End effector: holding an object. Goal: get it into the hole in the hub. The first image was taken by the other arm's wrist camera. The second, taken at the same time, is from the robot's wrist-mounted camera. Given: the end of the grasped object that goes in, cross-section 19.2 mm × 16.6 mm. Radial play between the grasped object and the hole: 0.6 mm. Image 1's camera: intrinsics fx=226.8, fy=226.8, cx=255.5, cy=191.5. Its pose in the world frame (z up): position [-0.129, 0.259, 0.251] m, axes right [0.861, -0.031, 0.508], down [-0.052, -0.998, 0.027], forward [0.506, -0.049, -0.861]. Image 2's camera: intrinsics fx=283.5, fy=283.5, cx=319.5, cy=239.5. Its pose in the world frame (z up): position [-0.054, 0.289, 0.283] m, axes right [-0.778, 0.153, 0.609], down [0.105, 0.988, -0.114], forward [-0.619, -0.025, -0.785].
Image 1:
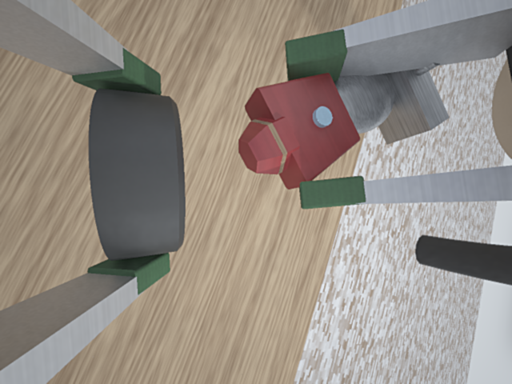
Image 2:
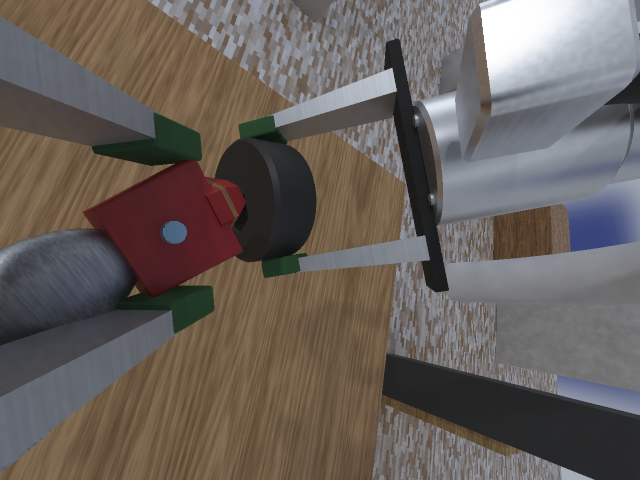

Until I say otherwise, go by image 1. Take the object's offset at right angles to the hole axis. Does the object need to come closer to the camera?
No.
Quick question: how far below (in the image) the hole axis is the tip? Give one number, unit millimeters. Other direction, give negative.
-4
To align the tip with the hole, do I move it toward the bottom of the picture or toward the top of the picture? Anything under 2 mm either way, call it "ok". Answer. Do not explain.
down
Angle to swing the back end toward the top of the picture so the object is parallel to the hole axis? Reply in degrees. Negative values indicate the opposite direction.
-25
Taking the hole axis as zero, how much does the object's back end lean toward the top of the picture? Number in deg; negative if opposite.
25
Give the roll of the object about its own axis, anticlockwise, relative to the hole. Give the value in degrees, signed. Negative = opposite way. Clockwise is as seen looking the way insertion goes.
-10
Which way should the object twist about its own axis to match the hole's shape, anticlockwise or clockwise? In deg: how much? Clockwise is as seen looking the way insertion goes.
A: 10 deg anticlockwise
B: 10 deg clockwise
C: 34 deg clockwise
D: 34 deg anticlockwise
A
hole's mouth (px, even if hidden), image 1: (175, 167)
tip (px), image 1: (247, 156)
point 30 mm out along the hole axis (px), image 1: (242, 166)
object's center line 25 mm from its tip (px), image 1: (305, 127)
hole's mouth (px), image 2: (235, 211)
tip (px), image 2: (234, 196)
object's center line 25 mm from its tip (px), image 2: (169, 229)
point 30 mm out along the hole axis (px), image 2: (169, 212)
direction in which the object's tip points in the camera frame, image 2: [0.57, -0.50, 0.65]
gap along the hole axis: 19 mm
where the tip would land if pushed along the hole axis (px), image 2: (277, 196)
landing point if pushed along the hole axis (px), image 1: (184, 155)
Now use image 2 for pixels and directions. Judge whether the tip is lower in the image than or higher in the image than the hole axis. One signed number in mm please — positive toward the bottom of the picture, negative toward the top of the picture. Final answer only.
-6
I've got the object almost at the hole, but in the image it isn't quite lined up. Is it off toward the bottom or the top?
top
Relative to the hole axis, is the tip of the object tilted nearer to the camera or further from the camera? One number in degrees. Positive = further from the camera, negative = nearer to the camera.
5
